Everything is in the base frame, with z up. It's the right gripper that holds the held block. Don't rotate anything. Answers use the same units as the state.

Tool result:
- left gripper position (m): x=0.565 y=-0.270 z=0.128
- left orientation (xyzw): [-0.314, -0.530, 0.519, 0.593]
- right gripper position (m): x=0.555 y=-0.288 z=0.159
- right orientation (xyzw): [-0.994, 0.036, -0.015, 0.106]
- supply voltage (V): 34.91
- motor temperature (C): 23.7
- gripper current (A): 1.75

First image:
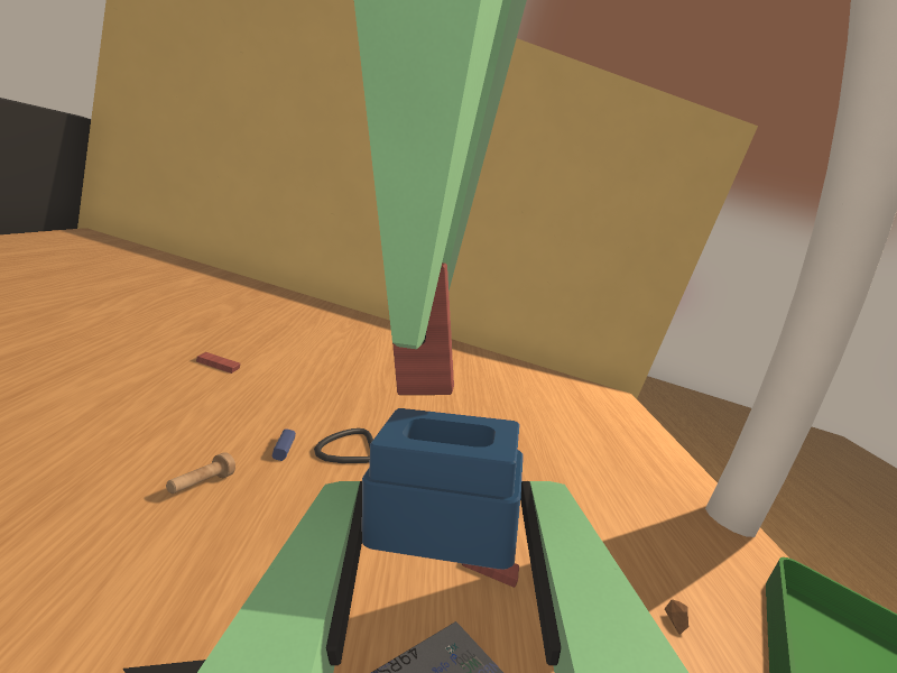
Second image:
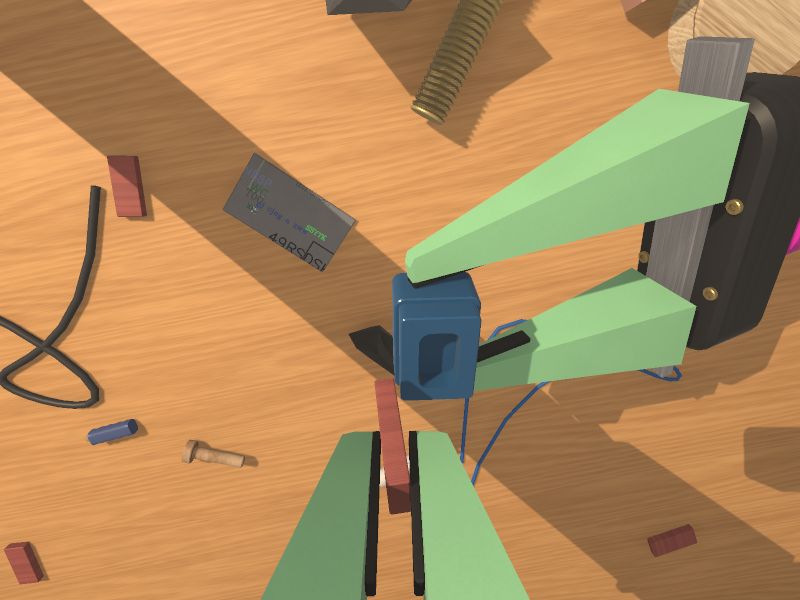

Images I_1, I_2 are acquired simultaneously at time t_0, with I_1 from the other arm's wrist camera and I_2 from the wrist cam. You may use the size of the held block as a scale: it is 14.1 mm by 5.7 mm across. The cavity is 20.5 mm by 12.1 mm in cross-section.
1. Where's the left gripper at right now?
x=0.565 y=-0.270 z=0.128
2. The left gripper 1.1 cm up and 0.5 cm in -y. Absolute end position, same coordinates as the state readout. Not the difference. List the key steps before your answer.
Now at x=0.565 y=-0.270 z=0.128
Move by x=0.000 y=-0.005 z=0.011
x: 0.565 + 0.000 = 0.565
y: -0.270 - 0.005 = -0.275
z: 0.128 + 0.011 = 0.139
Answer: x=0.565 y=-0.275 z=0.139
